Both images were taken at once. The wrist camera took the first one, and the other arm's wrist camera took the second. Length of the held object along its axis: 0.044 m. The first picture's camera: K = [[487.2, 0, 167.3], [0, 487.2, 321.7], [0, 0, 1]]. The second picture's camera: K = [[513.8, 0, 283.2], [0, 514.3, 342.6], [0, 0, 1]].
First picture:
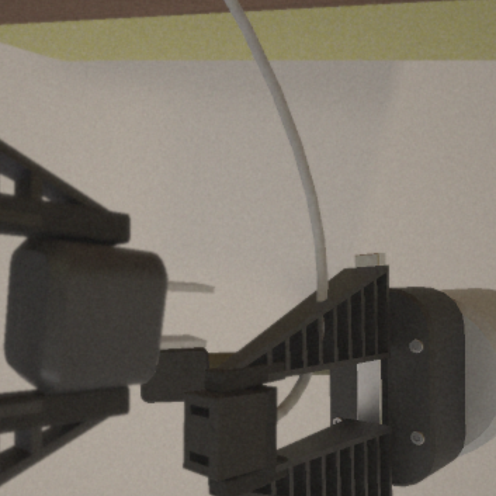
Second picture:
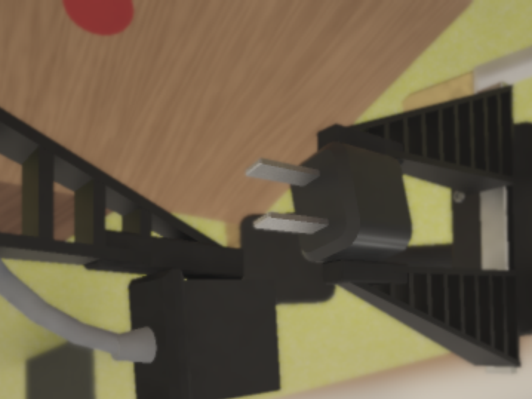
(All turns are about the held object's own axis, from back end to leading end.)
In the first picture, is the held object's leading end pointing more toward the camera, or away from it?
away

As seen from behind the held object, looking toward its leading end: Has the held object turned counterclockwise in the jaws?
no

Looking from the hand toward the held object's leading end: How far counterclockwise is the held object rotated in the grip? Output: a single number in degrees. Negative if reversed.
-11

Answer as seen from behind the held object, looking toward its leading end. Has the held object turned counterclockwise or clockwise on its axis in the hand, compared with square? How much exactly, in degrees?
clockwise, 11°
